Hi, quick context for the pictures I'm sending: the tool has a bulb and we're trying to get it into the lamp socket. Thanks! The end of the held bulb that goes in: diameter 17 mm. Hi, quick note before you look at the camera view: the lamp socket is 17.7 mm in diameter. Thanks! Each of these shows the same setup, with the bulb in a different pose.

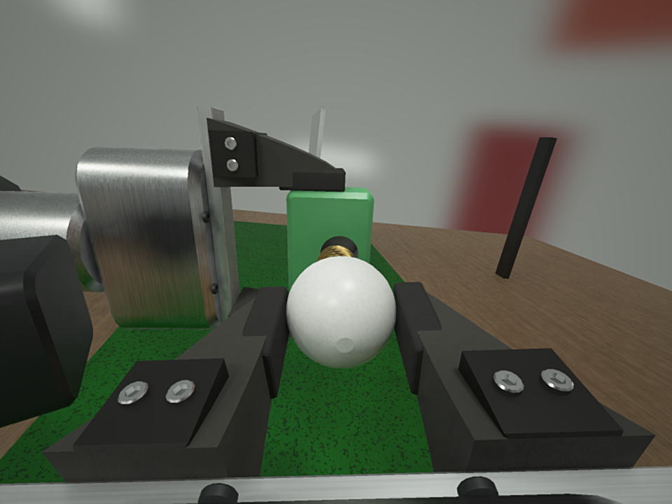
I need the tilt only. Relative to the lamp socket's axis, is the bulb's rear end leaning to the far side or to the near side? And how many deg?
0.8° to the far side

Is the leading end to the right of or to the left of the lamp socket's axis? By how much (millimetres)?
1.7 mm left

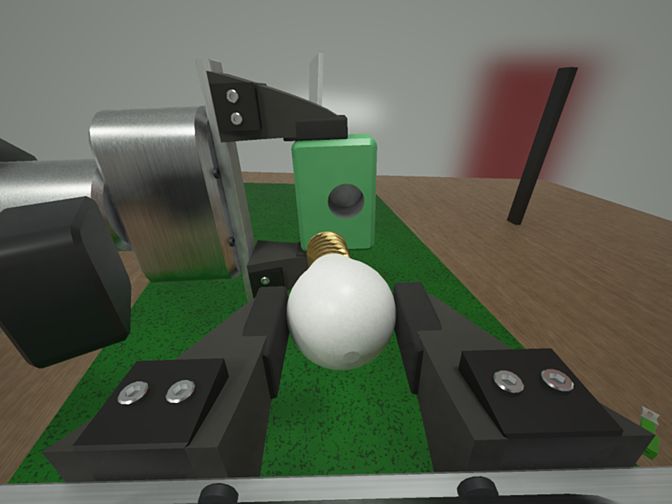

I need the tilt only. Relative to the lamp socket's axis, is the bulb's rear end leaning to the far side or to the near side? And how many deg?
5.7° to the far side

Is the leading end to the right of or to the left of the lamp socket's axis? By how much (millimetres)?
9.3 mm left

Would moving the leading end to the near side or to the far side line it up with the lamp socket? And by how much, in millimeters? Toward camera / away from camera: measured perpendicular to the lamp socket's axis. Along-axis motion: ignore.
10.2 mm to the near side

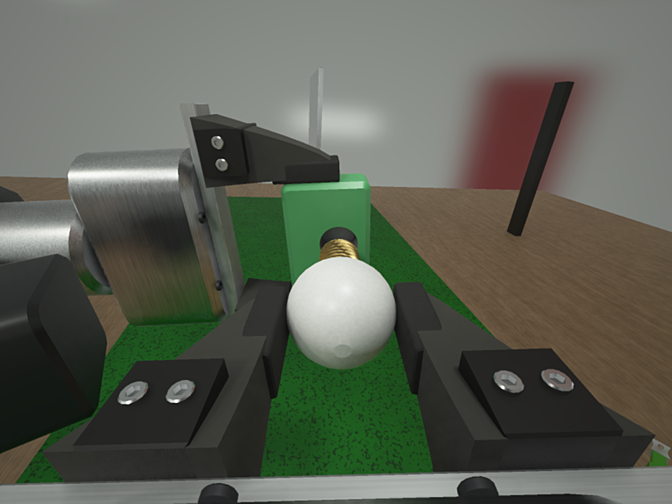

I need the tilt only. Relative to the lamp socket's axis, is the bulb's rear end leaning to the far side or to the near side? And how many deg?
0.0°

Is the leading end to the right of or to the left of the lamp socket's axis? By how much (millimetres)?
0.0 mm

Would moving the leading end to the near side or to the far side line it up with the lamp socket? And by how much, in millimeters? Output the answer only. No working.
0.0 mm

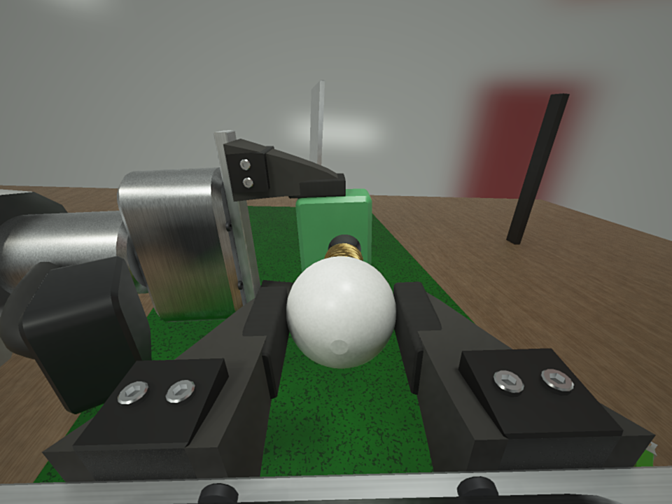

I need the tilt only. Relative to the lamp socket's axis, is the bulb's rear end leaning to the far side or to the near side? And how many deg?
2.3° to the near side

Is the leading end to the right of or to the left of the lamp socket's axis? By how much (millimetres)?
0.8 mm left

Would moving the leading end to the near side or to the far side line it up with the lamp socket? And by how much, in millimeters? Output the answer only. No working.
8.9 mm to the far side

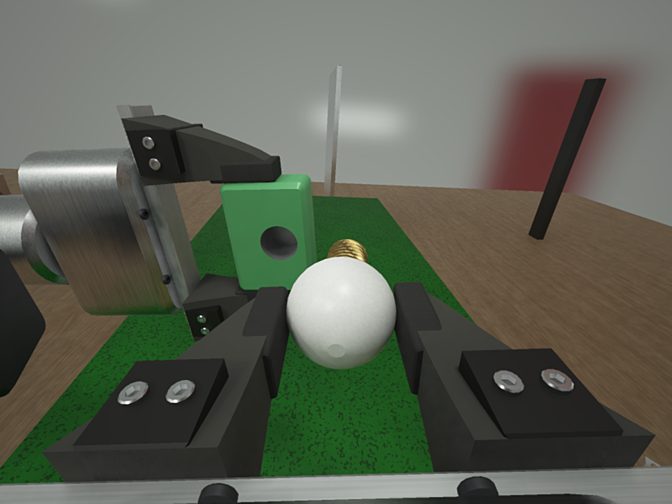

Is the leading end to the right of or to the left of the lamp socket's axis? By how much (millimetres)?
30.9 mm right

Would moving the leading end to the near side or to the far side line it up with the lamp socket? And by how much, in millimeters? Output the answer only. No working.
10.0 mm to the far side

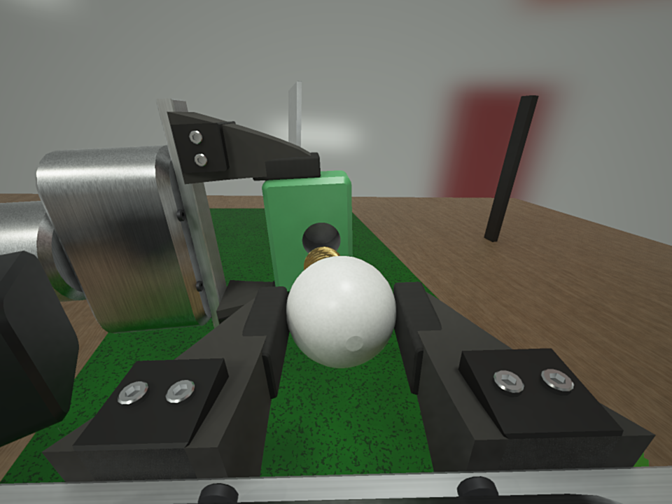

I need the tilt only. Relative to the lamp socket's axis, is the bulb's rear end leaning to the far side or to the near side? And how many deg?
3.8° to the near side

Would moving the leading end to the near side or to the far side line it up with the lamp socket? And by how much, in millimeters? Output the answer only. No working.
5.6 mm to the near side

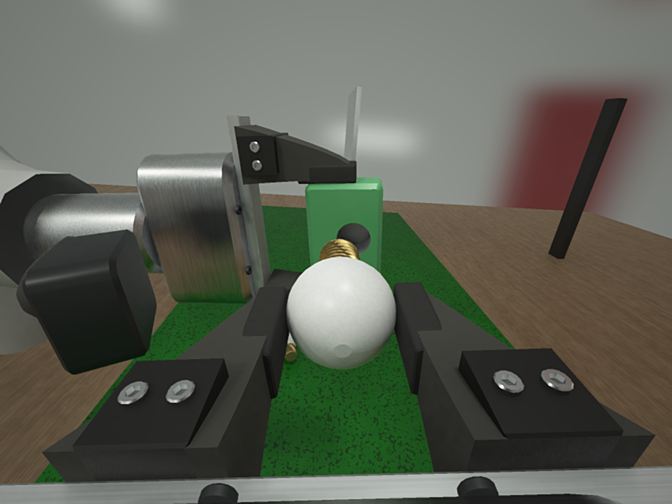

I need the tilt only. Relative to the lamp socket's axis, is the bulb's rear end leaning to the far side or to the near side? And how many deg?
1.6° to the far side

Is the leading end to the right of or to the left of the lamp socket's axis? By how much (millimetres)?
5.1 mm left

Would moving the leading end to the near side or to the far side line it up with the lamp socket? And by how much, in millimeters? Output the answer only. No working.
2.8 mm to the far side

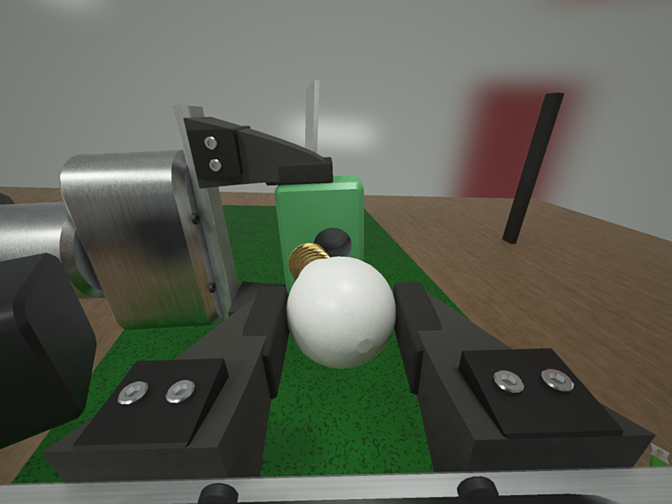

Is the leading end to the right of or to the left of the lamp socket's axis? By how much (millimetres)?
10.7 mm left

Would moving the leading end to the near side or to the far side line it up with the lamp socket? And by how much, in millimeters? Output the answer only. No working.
1.6 mm to the near side
